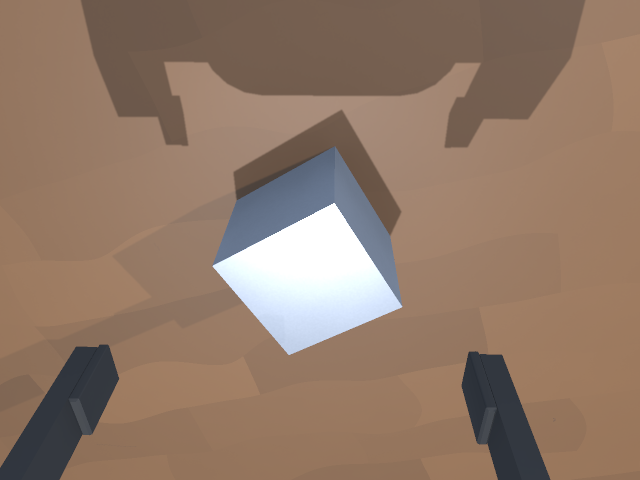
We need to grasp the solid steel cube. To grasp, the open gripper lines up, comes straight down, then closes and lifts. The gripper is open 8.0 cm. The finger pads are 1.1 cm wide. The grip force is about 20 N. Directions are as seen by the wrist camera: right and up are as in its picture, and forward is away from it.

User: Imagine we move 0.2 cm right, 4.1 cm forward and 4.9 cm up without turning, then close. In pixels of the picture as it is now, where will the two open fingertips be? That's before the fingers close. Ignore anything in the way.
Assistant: (175, 172) and (432, 174)

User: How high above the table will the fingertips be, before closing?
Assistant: 2.5 cm

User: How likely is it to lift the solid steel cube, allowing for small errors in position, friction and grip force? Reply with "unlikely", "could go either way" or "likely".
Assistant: unlikely

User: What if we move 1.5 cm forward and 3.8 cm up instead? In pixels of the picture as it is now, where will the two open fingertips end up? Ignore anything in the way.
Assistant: (138, 200) and (447, 203)

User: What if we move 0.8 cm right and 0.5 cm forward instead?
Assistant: (155, 356) and (491, 362)

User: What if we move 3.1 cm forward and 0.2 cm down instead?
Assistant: (158, 341) and (433, 346)

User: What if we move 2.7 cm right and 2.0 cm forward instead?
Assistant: (246, 342) and (544, 348)

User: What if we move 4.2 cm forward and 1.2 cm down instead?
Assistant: (170, 367) and (424, 372)

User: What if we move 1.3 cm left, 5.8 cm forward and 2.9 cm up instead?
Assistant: (146, 237) and (377, 239)
